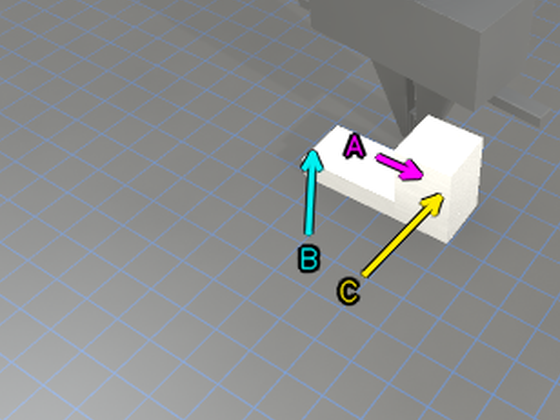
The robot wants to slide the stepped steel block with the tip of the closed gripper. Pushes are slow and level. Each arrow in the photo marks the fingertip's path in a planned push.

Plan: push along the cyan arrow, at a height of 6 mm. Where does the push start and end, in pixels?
From (308, 232) to (312, 153)

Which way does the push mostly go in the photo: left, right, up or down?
up

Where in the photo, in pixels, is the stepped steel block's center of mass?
(412, 176)

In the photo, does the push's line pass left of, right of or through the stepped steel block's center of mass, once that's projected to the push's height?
Left of it

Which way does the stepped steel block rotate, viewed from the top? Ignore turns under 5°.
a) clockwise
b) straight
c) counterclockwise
a
